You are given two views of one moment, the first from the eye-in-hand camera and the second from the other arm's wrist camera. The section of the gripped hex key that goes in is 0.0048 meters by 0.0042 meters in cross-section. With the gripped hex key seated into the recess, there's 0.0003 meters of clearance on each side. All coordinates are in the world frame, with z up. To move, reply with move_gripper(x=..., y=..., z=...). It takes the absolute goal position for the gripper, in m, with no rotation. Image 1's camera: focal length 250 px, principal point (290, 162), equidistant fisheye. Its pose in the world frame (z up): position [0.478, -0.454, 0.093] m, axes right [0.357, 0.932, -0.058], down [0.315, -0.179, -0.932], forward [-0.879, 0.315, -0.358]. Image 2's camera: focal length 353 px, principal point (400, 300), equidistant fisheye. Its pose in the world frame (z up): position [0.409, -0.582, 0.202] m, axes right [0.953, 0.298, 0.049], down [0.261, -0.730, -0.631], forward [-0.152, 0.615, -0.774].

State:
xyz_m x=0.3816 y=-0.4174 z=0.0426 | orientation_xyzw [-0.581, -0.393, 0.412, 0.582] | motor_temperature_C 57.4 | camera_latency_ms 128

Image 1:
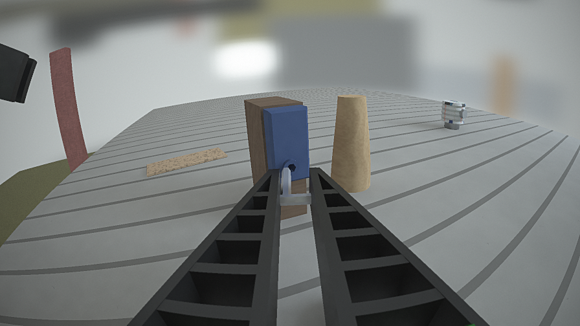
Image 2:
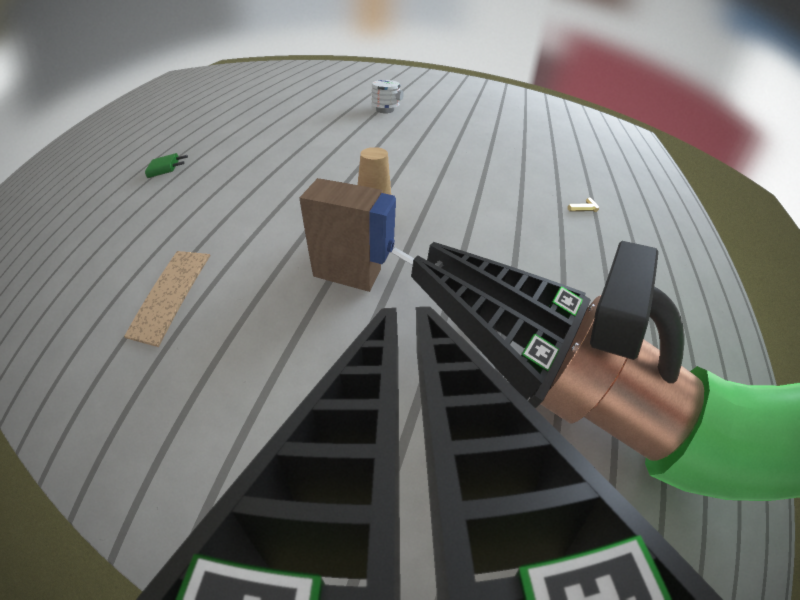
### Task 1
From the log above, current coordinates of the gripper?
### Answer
x=0.3816 y=-0.4174 z=0.0426
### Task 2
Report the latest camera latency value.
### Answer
128 ms
